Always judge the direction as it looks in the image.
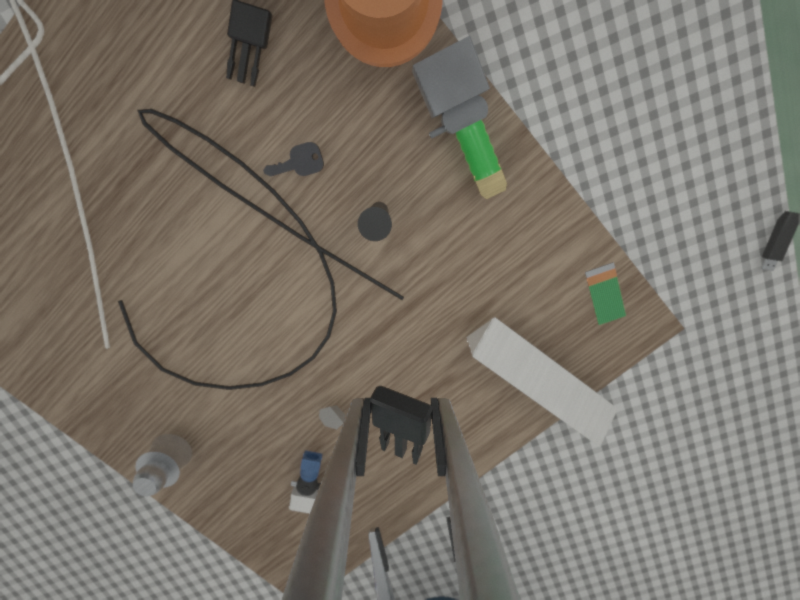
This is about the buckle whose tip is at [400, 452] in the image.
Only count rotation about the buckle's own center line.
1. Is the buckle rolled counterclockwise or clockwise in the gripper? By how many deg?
clockwise, 24°
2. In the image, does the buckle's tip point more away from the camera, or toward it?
away
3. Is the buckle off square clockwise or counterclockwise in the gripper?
clockwise
